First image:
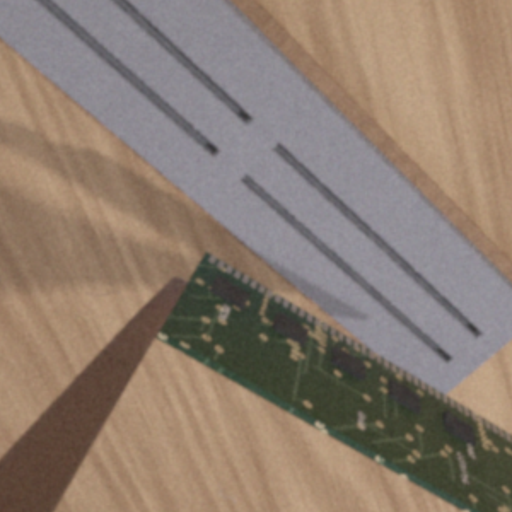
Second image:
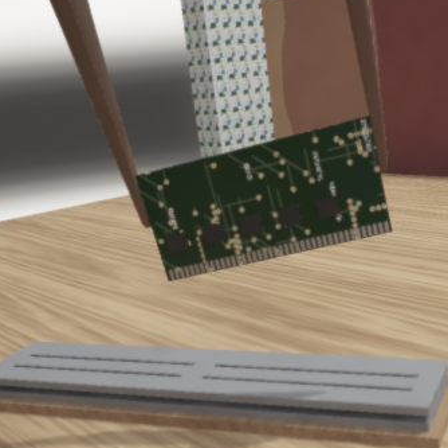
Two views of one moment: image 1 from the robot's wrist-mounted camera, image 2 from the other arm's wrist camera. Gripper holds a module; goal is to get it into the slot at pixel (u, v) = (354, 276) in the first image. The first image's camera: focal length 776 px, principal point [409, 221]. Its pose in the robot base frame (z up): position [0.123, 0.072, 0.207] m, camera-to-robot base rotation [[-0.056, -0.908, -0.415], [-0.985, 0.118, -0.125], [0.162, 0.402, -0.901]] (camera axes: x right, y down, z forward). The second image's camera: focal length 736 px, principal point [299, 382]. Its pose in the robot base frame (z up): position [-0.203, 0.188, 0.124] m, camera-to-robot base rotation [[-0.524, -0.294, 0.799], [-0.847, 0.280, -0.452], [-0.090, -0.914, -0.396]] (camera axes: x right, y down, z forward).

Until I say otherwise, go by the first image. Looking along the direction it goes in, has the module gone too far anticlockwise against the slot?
Yes

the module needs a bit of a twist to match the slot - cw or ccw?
cw

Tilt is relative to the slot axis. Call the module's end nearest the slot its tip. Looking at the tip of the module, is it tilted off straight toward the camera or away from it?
Away

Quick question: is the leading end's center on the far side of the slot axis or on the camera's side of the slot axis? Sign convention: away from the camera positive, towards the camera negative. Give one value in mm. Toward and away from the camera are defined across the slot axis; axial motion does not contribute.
-6.2

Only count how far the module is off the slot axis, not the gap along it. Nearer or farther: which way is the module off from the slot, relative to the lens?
Nearer

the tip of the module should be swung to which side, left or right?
left

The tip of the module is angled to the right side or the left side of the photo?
It is angled to the right side.
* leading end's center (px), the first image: [368, 352]
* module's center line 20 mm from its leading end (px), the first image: [368, 398]
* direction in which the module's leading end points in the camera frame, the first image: [-0.05, -0.30, 0.95]
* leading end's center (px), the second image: [277, 257]
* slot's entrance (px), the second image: [300, 382]
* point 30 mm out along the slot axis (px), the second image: [292, 306]
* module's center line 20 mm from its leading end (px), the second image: [262, 201]
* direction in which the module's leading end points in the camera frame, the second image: [0.24, 0.91, 0.34]
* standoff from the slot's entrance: 47.4 mm
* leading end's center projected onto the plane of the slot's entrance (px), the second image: [289, 378]
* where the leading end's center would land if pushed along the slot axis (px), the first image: [349, 257]

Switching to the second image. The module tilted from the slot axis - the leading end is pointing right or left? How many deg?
9 deg right

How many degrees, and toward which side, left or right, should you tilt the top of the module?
9 degrees, right
